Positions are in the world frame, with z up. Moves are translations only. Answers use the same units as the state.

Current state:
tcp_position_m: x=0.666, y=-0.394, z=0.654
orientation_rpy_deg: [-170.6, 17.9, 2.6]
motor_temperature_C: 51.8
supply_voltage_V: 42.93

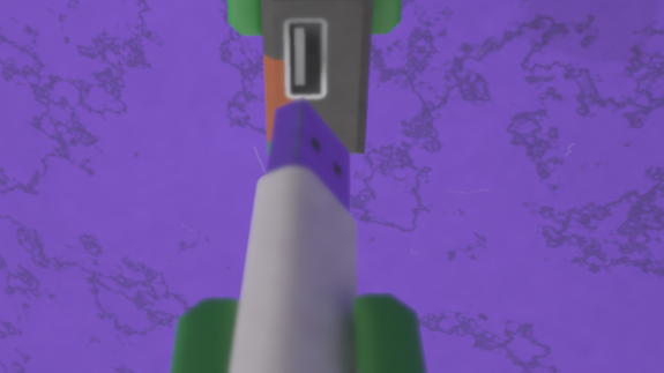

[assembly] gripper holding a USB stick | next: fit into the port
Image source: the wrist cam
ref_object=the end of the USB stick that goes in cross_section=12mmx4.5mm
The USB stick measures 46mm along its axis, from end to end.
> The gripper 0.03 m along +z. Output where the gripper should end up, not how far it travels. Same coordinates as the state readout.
x=0.666, y=-0.394, z=0.684
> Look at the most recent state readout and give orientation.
[-170.6, 17.9, 2.6]
